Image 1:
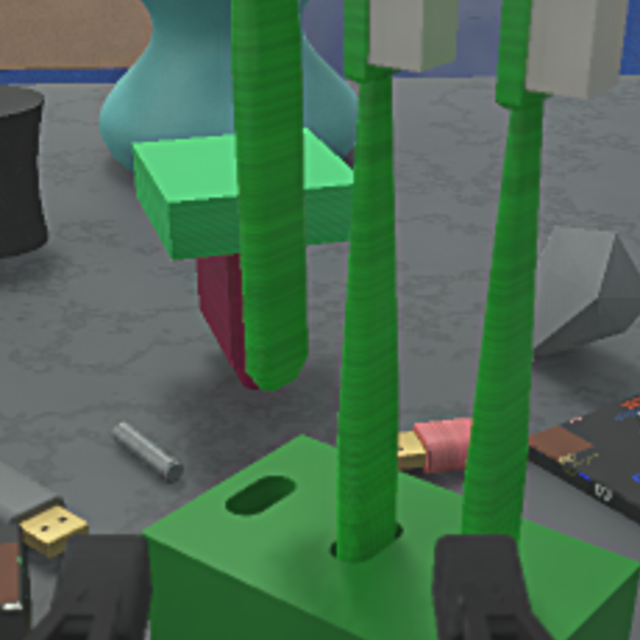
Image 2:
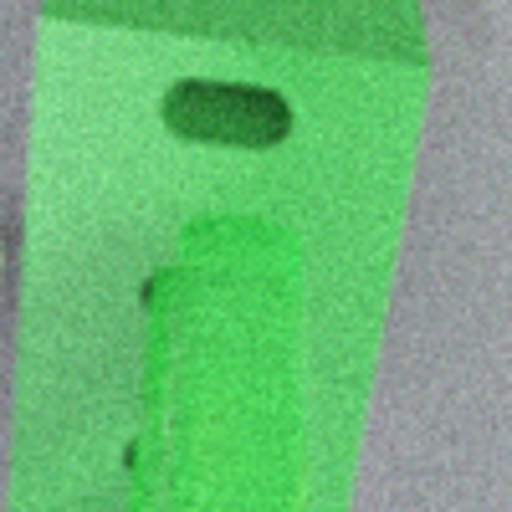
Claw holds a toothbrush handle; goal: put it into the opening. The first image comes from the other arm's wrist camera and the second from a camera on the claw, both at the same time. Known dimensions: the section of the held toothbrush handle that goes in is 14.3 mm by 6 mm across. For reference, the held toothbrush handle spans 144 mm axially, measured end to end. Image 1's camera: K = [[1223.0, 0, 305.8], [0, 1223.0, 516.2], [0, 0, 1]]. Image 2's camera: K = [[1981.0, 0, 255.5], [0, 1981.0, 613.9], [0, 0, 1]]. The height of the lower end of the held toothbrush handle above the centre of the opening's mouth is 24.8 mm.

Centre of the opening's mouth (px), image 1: [261, 495]
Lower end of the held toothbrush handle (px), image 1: [278, 382]
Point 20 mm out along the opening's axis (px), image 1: [257, 404]
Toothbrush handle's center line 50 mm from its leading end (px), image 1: [268, 107]
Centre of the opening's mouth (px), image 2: [227, 114]
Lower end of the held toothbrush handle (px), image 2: [240, 228]
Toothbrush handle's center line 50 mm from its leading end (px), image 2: [236, 452]
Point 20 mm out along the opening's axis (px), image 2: [224, 182]
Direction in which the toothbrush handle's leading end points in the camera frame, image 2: [0.00, -0.59, 0.81]
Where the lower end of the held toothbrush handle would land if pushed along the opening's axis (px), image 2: [242, 141]
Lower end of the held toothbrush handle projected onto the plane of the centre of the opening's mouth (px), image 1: [281, 495]
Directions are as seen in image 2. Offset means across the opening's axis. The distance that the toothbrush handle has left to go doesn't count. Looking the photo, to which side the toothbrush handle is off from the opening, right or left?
Right
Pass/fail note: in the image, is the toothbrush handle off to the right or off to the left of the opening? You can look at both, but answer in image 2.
Off to the right
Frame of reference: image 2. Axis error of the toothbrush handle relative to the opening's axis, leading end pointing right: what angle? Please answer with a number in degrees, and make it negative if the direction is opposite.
0
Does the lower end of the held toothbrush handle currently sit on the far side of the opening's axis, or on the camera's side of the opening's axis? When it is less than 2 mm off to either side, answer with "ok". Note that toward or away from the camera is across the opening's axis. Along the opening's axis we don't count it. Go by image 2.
Far side
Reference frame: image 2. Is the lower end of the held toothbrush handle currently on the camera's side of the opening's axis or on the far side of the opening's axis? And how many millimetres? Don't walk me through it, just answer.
Far side, 4 mm
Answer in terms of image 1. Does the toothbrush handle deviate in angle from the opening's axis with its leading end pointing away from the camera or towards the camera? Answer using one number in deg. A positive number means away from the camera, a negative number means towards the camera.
-1
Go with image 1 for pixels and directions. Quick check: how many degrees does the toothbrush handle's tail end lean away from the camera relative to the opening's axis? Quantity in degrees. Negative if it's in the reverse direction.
1
